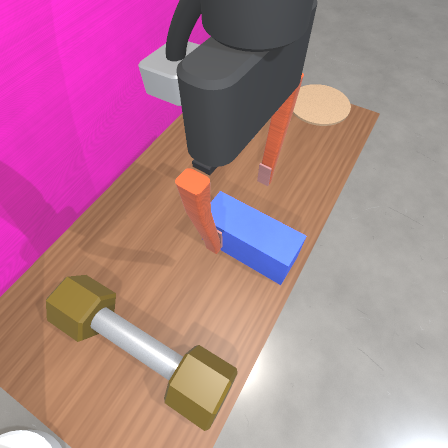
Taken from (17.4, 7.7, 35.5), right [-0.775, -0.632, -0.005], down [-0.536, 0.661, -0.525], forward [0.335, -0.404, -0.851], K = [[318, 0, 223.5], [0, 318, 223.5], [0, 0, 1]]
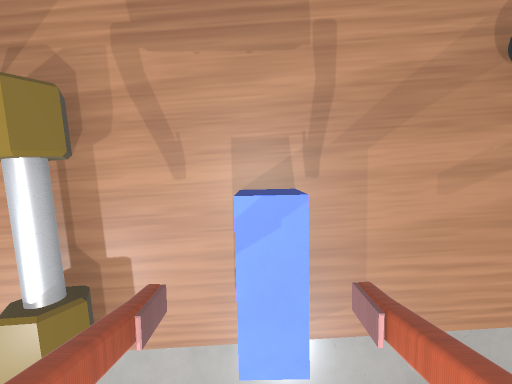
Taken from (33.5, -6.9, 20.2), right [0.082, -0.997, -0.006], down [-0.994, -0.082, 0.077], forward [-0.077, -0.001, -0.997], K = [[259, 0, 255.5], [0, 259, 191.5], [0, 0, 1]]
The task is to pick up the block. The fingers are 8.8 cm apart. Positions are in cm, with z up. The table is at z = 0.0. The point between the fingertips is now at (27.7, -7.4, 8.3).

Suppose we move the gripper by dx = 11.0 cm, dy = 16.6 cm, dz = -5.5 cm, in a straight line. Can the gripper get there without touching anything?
No.

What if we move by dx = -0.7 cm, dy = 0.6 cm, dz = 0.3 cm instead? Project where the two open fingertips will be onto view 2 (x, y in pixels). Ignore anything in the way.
(150, 314) and (339, 312)

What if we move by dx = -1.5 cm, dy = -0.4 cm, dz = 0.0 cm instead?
(173, 329) and (356, 327)
